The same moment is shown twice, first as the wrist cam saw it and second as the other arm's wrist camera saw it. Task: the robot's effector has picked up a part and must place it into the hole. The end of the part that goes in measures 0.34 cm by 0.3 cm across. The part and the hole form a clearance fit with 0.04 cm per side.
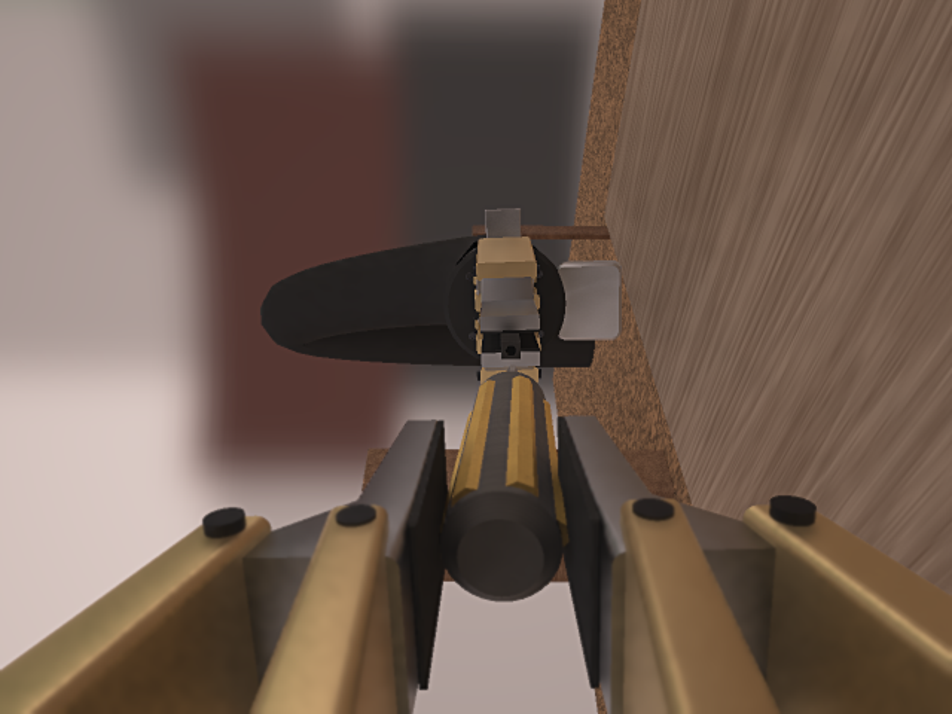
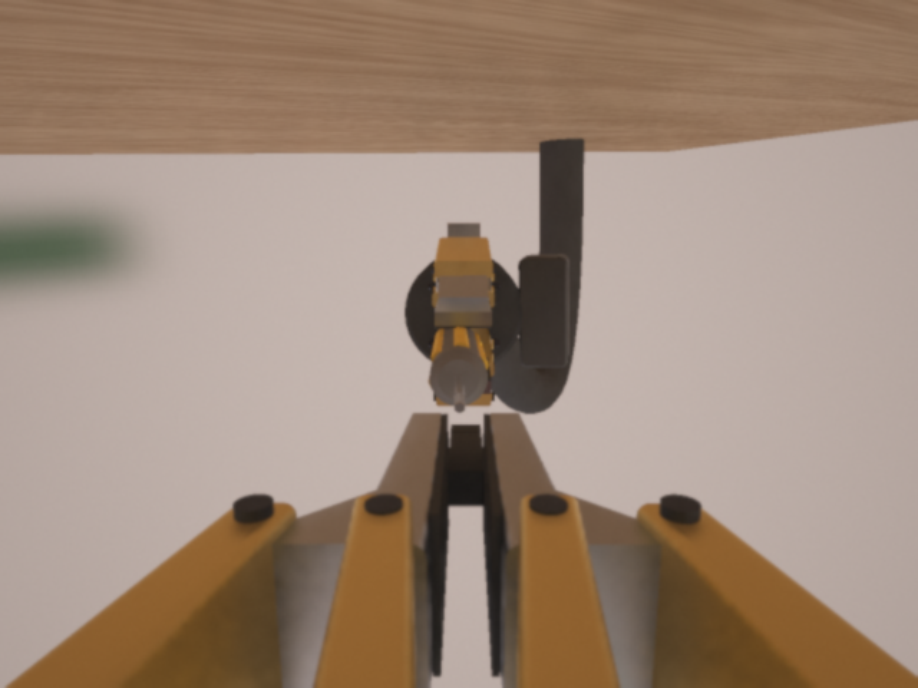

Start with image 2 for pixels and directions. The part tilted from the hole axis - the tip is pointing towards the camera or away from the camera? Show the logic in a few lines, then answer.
Tip at (459, 407)
50 mm back along its center line: (458, 370)
If it were straight, that would be at (461, 364)
The difference has a component of 6.6 px away from the camera
At about 2.82 px/mm, that's 6.6 / 2.82 = 2.3 mm
Its tail end leans asin(2.3 / 50) = 3° that way, so its tip points towards the camera
So: Towards
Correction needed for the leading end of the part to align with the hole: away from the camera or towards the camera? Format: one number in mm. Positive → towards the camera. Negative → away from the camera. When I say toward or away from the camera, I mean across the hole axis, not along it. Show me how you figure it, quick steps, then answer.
Tip at (459, 407), hole at (465, 438)
Gap along the axis ≈ 23.2 mm
Pushed straight in, it lands at (458, 439)
Its miss has a component of 0.6 px away from the camera
Scale that way ≈ 4.26 px/mm
Offset = 0.6 / 4.26 = 0.1 mm
So: 0.1
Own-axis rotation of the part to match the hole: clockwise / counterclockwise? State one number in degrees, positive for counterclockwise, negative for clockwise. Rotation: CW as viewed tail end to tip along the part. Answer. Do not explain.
0
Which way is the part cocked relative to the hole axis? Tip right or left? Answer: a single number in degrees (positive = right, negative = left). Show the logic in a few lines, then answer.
Tip at (459, 407)
50 mm back along its center line: (458, 370)
If it were straight, that would be at (461, 364)
The difference has a component of 2.9 px left
At about 2.9 px/mm, that's 2.9 / 2.9 = 1.0 mm
Its tail end leans asin(1.0 / 50) = 1° that way, so its tip points right
So: 1
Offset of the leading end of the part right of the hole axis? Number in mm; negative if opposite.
-1.6
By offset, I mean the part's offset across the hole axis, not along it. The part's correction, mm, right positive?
1.6 mm
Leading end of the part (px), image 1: (512, 369)
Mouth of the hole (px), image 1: (511, 350)
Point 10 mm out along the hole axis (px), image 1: (511, 356)
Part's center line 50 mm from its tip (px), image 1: (509, 420)
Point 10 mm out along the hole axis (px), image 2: (465, 423)
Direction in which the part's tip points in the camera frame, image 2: [0.01, 0.15, -0.99]
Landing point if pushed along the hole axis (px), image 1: (510, 354)
